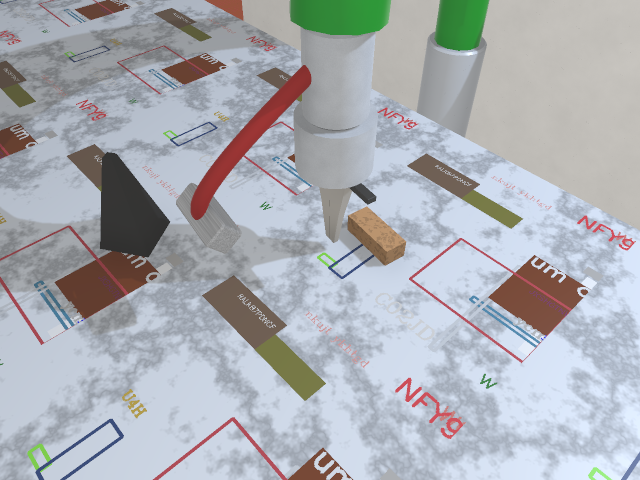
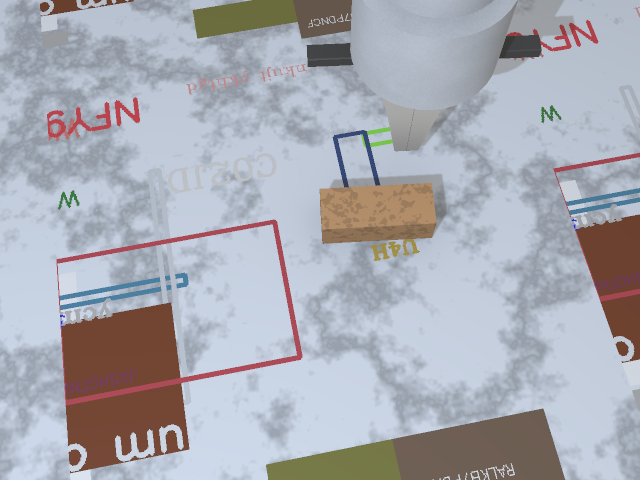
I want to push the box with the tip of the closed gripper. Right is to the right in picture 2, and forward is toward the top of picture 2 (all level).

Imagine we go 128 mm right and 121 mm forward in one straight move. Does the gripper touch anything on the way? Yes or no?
No
